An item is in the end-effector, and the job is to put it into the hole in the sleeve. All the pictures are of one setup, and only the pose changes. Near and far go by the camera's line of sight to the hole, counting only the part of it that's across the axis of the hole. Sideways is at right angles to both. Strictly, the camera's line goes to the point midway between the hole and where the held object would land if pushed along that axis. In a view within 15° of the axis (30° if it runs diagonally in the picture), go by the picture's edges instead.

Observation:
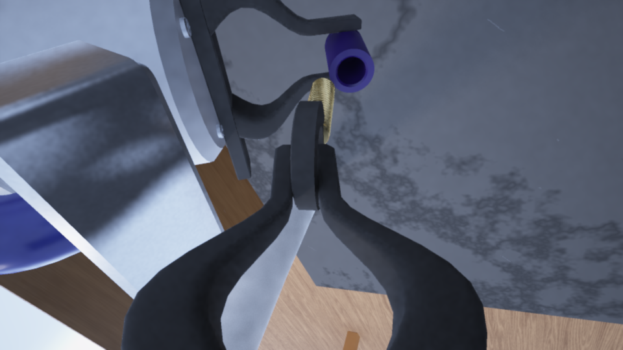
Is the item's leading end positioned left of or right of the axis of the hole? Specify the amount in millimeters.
left, 10.1 mm
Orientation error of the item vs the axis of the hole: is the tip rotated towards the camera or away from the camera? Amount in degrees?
away, 3°
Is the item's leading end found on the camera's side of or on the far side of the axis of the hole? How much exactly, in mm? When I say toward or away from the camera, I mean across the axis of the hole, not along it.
far side, 2.9 mm
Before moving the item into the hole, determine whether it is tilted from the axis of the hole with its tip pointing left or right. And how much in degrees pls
right, 8°

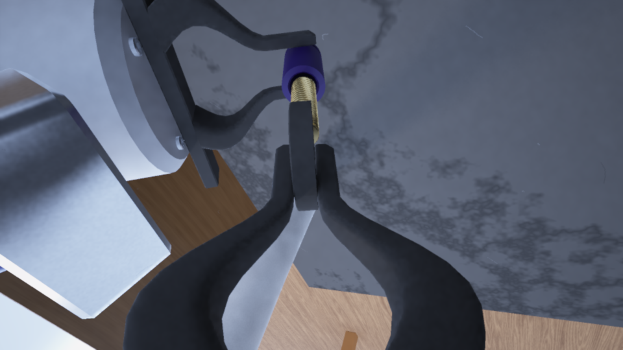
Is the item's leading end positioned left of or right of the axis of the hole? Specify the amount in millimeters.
0.0 mm
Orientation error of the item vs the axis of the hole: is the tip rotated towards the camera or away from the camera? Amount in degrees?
0°
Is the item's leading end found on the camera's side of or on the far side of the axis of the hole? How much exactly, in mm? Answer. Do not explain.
0.0 mm
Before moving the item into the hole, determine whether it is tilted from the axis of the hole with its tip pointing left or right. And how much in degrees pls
0°

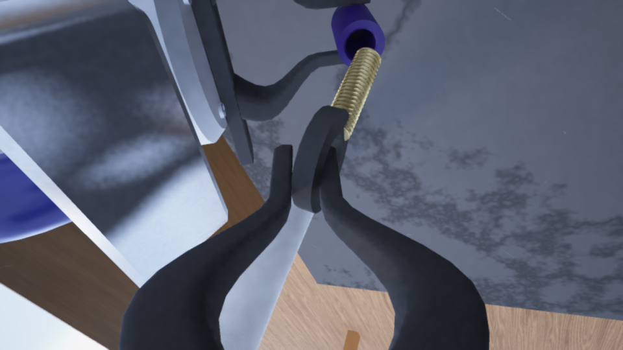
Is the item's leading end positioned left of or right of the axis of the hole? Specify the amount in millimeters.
right, 0.5 mm
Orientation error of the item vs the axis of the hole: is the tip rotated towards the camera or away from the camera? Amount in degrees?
towards, 8°
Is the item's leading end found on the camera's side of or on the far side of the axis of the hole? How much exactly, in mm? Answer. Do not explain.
far side, 1.8 mm
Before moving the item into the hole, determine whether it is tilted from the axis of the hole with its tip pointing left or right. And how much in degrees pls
right, 33°

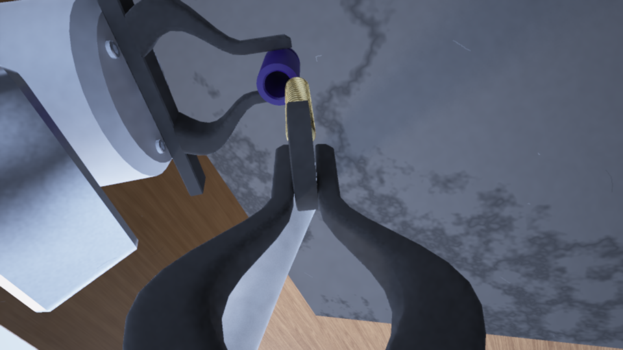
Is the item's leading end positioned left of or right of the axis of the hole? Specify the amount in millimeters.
right, 6.3 mm
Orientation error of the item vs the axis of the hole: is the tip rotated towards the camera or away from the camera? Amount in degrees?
towards, 5°
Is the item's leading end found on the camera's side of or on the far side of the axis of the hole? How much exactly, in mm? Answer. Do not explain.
camera's side, 1.2 mm
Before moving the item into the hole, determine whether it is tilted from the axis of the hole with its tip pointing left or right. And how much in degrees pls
left, 4°

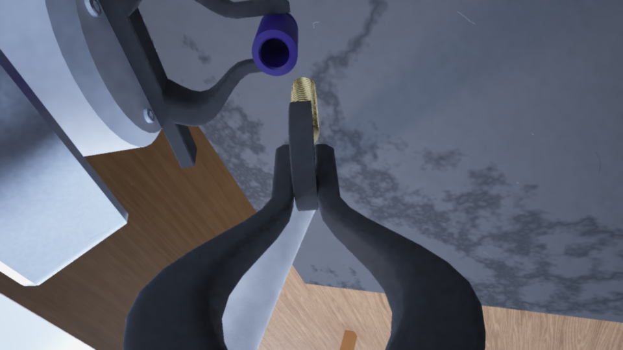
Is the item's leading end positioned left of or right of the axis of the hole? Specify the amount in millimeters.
right, 9.9 mm
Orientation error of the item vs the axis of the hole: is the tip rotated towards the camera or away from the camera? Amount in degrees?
0°
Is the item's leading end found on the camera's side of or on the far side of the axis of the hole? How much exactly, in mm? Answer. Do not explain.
far side, 8.4 mm
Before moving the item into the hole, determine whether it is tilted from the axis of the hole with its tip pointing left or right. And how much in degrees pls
0°

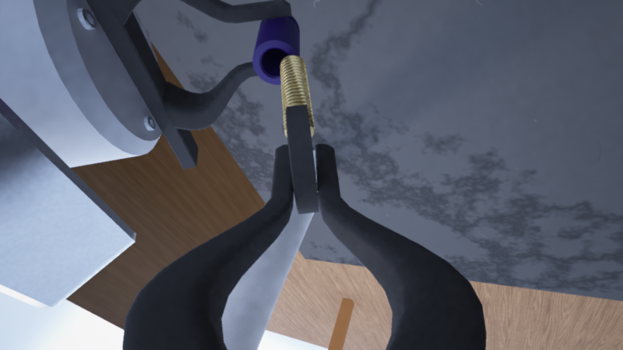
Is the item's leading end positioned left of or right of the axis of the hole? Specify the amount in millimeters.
right, 5.0 mm
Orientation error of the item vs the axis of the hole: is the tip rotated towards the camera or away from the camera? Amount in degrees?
towards, 9°
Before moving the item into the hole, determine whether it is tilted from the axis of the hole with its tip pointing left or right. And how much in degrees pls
left, 5°

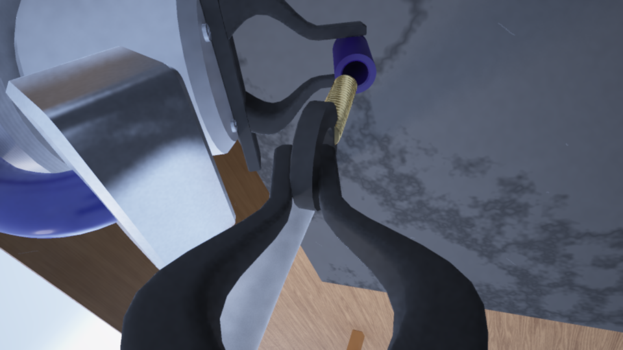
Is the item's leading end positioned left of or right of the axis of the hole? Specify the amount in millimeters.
left, 3.9 mm
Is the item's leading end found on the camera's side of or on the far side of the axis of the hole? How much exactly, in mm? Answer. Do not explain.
camera's side, 1.3 mm
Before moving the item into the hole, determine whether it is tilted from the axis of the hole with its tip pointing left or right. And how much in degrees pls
right, 14°

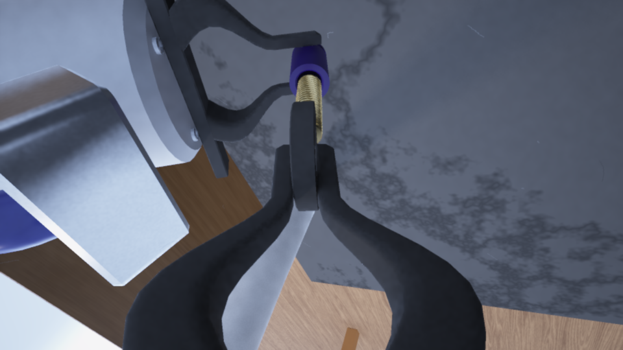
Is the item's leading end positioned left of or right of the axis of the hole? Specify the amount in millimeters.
0.0 mm
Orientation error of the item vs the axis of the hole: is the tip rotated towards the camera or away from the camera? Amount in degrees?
towards, 1°
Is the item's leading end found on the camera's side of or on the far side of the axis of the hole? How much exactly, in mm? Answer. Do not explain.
camera's side, 3.5 mm
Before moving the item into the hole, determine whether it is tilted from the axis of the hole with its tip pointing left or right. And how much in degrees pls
right, 1°
